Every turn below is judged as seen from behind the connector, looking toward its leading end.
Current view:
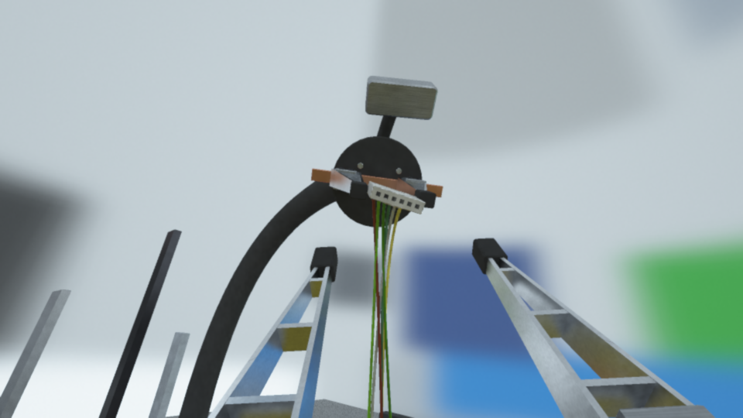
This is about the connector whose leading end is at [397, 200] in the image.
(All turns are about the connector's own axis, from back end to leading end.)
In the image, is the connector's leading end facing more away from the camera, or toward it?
Toward
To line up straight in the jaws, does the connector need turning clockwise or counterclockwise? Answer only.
Clockwise
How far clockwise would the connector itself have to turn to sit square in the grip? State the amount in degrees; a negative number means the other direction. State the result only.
10.5
